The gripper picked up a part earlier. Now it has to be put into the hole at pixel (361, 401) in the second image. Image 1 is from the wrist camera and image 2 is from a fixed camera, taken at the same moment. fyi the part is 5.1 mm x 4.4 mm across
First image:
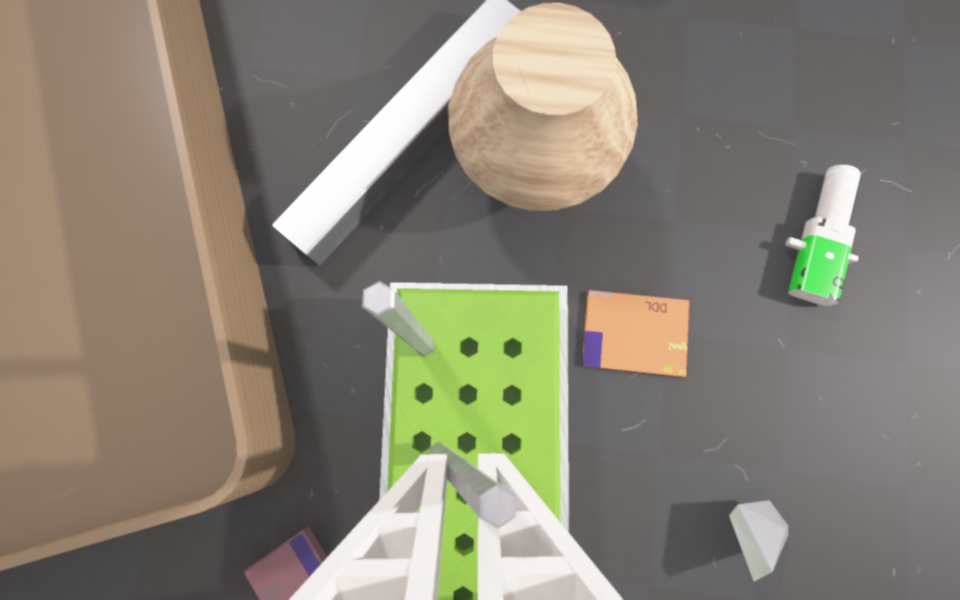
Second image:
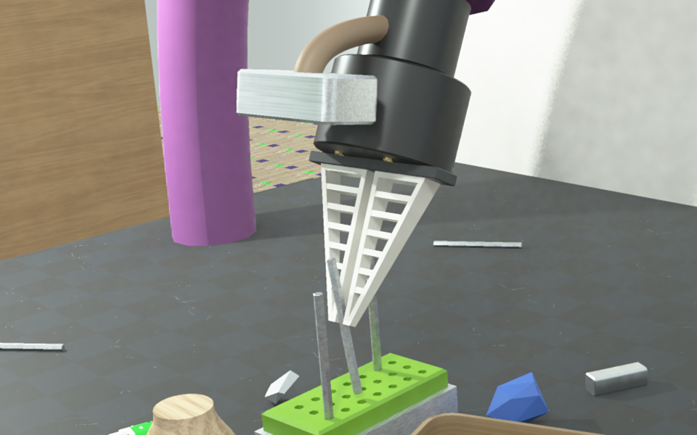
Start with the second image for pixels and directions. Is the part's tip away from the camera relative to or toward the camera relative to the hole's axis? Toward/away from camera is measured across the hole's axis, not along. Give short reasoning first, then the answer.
Leading end at (358, 393), hole at (361, 401)
Gap along the axis ≈ 2.9 mm
Pushed straight in, it lands at (358, 398)
Its miss has a component of 3.8 px away from the camera
Scale that way ≈ 0.8 px/mm
Offset = 3.8 / 0.8 = 4.7 mm
=> Away
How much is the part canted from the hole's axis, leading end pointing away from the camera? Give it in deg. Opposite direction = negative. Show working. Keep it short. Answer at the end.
Leading end at (358, 393)
50 mm back along its center line: (339, 301)
If it were straight, that would be at (350, 303)
The difference has a component of 4.3 px away from the camera
At about 0.65 px/mm, that's 4.3 / 0.65 = 6.6 mm
Its back end leans asin(6.6 / 50) = 8° that way, so its leading end points toward the camera
=> -8
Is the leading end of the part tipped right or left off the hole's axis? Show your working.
Leading end at (358, 393)
50 mm back along its center line: (339, 301)
If it were straight, that would be at (350, 303)
The difference has a component of 11.3 px left
At about 1.94 px/mm, that's 11.3 / 1.94 = 5.8 mm
Its back end leans asin(5.8 / 50) = 7° that way, so its leading end points right
=> Right
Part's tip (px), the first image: (438, 452)
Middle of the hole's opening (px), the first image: (421, 441)
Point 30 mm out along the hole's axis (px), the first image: (405, 451)
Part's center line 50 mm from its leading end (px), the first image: (469, 480)
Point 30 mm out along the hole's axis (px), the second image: (357, 348)
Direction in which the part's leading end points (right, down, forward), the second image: [0.19, 0.97, 0.14]
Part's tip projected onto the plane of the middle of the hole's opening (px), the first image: (439, 451)
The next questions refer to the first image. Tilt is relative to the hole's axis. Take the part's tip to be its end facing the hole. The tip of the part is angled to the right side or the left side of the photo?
It is angled to the left side.
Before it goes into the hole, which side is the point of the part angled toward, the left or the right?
It's angled toward the left.
